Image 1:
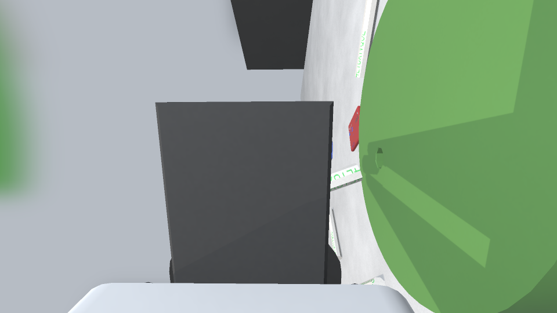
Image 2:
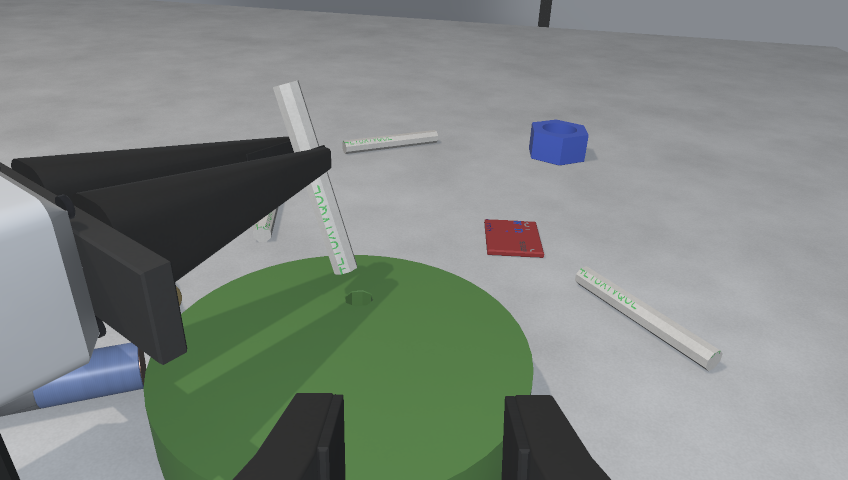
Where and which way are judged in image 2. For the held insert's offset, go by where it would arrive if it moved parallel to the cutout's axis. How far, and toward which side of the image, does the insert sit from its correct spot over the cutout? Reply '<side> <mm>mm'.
left 4.0mm
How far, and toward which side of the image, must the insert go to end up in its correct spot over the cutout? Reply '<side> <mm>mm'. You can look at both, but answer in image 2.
right 4.0mm
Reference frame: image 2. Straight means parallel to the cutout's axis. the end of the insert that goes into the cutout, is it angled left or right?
right
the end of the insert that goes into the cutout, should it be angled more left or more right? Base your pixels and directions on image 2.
left
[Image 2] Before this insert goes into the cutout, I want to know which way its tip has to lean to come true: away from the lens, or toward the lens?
Away from the lens
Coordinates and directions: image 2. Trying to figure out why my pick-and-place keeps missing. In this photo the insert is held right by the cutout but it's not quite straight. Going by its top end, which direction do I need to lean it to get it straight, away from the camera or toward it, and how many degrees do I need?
Toward the camera, 12°
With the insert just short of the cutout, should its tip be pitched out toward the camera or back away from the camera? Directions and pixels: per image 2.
Back away from the camera
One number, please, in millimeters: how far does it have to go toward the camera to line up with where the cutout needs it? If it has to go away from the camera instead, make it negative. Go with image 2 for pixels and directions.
+4.6 mm
